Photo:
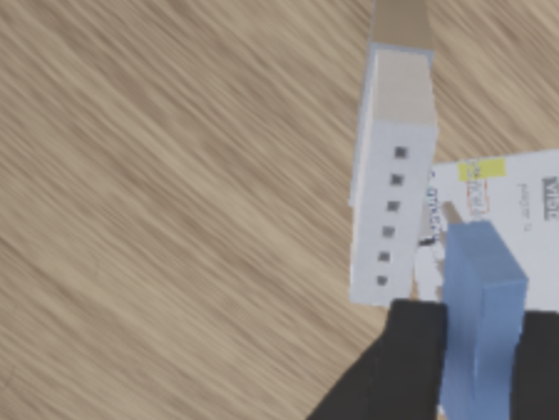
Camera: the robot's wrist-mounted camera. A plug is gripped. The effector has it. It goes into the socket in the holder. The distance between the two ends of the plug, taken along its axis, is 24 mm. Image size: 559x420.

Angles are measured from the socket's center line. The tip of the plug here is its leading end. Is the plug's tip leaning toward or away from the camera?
It's leaning toward the camera.
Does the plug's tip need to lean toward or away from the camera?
It needs to lean away from the camera.
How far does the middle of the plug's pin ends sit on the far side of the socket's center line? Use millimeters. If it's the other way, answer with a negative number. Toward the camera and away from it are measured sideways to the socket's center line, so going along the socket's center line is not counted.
1
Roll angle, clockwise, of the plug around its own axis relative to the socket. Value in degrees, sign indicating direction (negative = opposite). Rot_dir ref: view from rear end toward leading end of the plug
-6
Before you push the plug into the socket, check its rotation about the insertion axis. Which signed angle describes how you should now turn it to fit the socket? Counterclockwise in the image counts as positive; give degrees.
-6°
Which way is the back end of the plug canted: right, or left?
It's canted right.
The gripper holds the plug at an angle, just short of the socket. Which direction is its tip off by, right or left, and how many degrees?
Left, 13 degrees
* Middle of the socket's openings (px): (390, 220)
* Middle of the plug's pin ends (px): (440, 276)
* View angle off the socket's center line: 28°
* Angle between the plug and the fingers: 24°
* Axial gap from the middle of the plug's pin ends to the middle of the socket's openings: 17 mm
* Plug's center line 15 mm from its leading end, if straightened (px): (448, 333)
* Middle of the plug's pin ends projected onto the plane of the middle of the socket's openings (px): (434, 222)
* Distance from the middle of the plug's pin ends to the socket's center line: 8 mm
